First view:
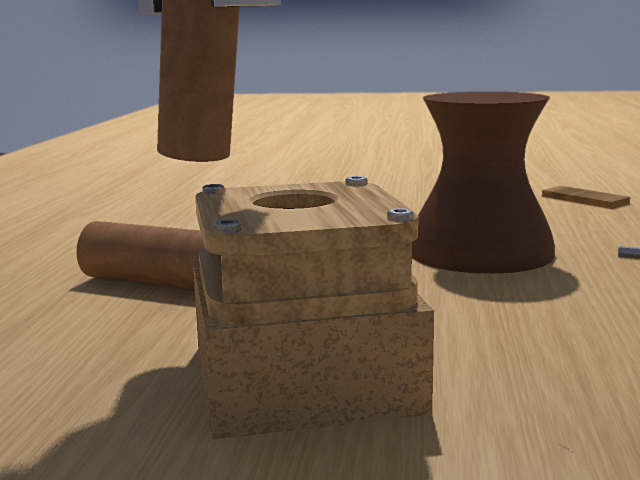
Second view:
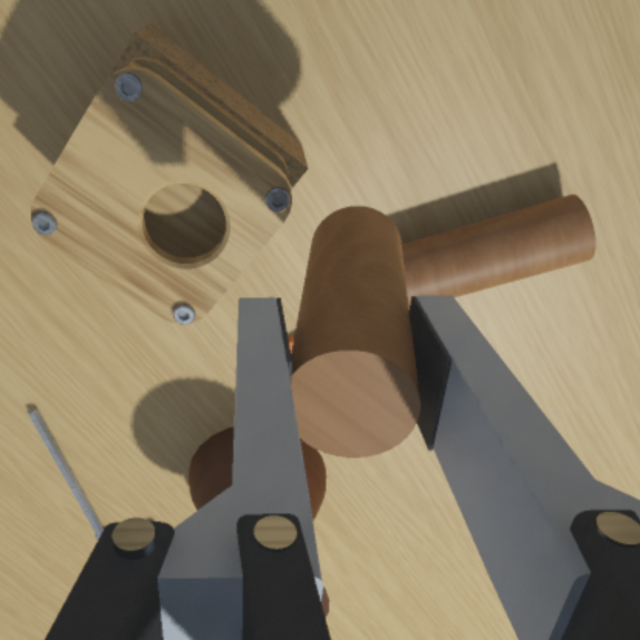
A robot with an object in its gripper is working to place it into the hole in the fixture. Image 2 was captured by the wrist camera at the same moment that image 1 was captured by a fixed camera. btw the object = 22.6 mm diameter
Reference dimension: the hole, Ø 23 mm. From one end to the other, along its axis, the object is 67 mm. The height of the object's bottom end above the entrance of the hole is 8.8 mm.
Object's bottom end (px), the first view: [193, 151]
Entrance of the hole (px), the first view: [293, 198]
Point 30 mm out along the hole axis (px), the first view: [290, 89]
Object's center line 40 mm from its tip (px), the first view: [200, 20]
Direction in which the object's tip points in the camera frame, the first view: [-0.10, 0.93, 0.35]
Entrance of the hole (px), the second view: [183, 226]
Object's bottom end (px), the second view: [355, 248]
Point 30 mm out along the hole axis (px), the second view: [171, 274]
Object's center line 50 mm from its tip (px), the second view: [351, 353]
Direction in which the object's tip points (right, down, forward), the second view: [0.19, -0.53, 0.83]
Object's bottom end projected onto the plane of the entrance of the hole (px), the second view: [350, 235]
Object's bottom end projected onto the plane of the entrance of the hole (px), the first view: [195, 179]
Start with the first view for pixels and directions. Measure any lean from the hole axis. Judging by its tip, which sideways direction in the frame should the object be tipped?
Right
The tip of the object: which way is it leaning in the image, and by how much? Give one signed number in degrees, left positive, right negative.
6°
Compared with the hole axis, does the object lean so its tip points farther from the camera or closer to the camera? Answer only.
Farther
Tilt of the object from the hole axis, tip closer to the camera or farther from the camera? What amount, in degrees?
Farther, 6 deg
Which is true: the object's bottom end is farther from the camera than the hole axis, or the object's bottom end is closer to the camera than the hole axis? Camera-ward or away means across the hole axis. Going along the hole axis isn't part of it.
Farther
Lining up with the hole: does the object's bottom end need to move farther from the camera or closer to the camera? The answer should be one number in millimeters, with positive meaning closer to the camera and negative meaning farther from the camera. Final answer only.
34
